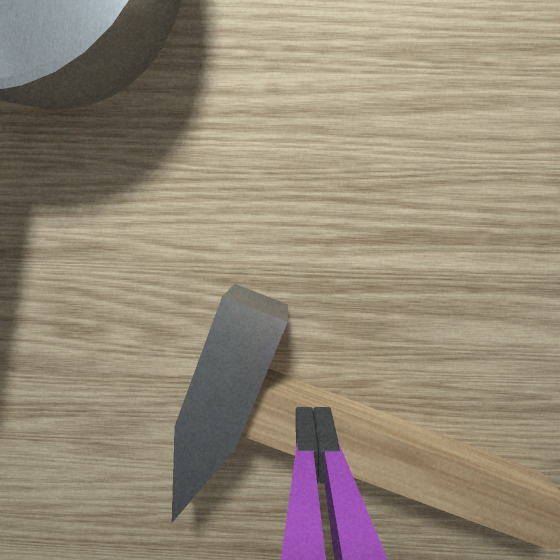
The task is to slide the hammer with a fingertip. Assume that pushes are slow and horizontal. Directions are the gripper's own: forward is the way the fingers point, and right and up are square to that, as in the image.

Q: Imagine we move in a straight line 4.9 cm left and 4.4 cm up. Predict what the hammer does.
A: It slides, and turns counterclockwise by about 35° (seen from above).

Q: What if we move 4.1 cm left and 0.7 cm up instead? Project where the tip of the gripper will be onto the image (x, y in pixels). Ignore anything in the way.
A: [226, 406]

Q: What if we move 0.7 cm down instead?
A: [313, 433]

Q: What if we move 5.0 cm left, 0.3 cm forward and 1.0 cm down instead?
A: [209, 433]

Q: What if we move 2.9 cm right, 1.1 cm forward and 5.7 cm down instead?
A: [366, 504]
